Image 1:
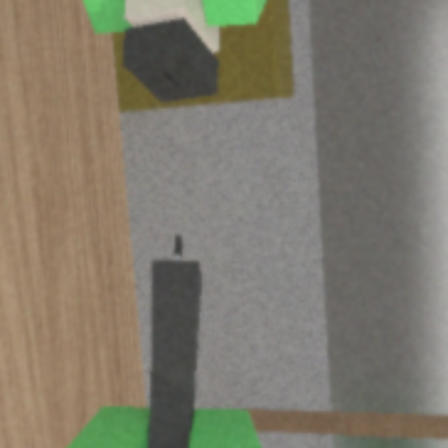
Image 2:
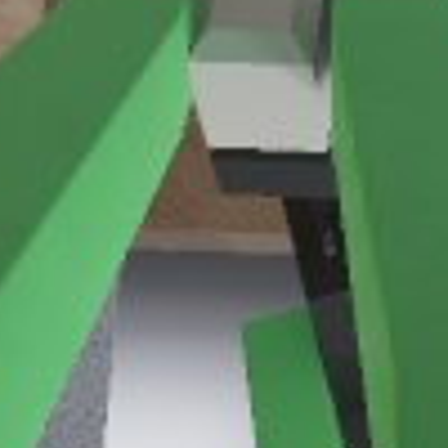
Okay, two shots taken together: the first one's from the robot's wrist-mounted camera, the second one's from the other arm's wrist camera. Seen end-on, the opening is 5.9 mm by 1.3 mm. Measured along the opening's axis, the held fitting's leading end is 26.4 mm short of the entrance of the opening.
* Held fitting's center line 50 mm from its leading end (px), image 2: [356, 396]
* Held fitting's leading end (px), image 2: [321, 210]
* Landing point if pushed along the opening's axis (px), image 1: [183, 92]
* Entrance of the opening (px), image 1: [171, 80]
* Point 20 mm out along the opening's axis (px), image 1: [167, 193]
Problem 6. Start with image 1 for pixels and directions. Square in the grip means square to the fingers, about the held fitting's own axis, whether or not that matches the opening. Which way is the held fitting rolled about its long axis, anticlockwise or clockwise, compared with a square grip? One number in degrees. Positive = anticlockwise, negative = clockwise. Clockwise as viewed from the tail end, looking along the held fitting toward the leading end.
0
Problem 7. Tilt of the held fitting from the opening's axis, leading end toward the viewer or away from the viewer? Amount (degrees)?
0 degrees
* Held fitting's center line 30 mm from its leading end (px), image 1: [172, 420]
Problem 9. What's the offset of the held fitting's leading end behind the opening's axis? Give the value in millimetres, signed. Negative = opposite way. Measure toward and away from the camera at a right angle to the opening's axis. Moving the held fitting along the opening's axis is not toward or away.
+4.6
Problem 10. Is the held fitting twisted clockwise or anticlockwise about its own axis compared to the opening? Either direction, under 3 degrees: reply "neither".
Clockwise
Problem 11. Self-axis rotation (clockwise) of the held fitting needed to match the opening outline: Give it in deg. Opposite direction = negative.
-20
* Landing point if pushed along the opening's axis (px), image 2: [296, 78]
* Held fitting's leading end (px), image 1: [178, 239]
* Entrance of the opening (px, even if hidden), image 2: [288, 123]
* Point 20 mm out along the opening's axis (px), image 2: [309, 224]
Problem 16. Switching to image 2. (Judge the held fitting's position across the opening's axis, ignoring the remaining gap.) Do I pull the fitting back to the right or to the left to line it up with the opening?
left
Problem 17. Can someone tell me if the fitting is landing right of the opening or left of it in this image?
It's landing right of it.
